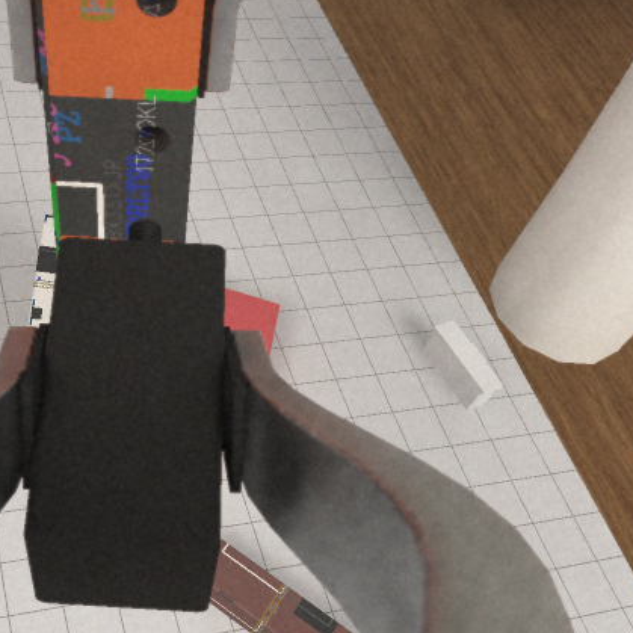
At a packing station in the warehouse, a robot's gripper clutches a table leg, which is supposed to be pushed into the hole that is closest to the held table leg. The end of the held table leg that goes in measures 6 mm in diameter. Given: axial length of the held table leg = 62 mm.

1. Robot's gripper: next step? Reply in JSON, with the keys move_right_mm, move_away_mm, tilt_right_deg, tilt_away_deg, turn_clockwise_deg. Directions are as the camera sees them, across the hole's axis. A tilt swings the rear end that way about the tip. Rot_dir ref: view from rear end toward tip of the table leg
{"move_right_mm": 0.0, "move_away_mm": 0.3, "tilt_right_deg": 0, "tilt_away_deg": 0, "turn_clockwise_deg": 0}
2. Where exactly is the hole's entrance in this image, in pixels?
(152, 139)
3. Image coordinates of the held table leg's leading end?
(145, 229)
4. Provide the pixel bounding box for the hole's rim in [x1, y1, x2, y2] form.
[134, 125, 170, 153]
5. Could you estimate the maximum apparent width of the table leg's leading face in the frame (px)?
34 px
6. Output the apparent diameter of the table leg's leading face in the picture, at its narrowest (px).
23 px
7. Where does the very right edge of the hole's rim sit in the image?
(170, 141)
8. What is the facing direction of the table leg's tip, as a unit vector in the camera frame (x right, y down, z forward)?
[0.06, -0.79, 0.62]
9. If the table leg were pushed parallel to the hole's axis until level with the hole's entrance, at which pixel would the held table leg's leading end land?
(152, 138)
